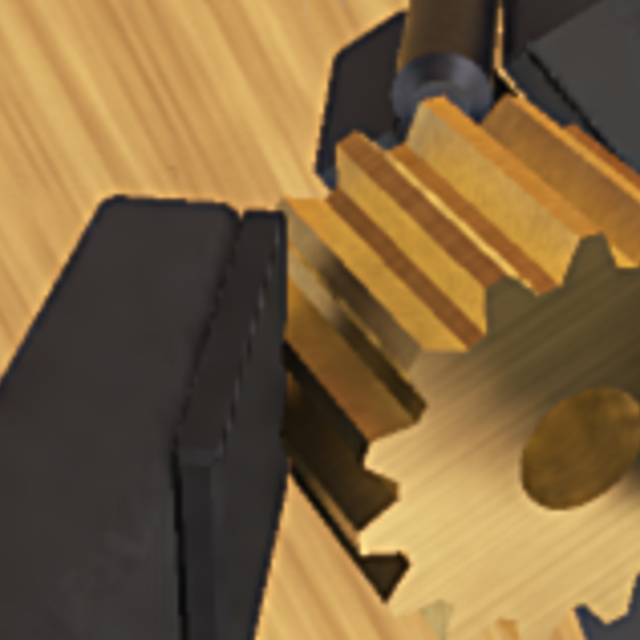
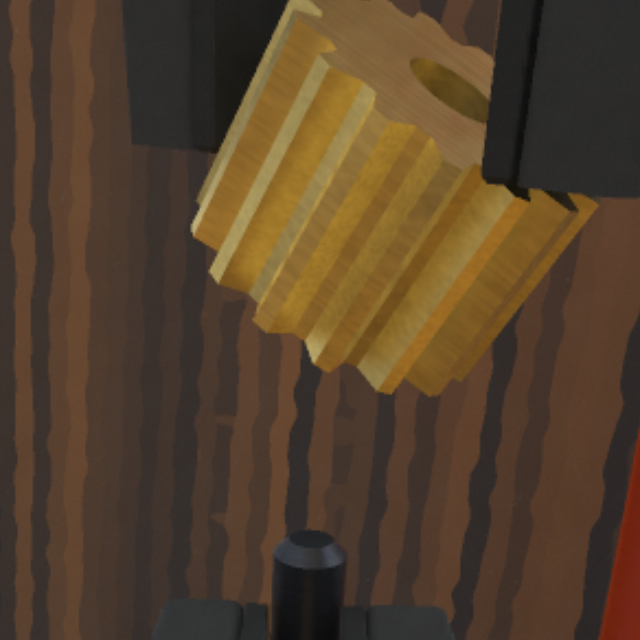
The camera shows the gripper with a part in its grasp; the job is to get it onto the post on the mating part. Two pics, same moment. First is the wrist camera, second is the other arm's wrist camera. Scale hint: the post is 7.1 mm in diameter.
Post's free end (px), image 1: (440,107)
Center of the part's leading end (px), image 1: (433,296)
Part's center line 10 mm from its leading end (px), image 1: (516,381)
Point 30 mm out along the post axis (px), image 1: (403,356)
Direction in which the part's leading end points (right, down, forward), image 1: [-0.45, -0.45, 0.77]
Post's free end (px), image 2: (311,538)
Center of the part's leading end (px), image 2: (336,283)
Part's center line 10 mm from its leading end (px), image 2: (401,177)
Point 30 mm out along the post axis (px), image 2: (330,199)
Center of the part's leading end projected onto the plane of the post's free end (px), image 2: (320,542)
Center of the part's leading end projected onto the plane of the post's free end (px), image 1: (457,108)
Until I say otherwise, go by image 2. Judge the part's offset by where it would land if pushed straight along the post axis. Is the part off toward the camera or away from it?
toward
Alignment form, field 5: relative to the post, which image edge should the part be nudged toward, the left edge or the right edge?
Left edge
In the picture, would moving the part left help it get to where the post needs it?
Yes
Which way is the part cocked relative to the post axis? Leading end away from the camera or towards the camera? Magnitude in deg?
18° away
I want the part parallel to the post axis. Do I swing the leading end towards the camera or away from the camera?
Towards
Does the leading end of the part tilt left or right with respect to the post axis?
Left
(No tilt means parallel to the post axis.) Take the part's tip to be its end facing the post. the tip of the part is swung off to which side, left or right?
left
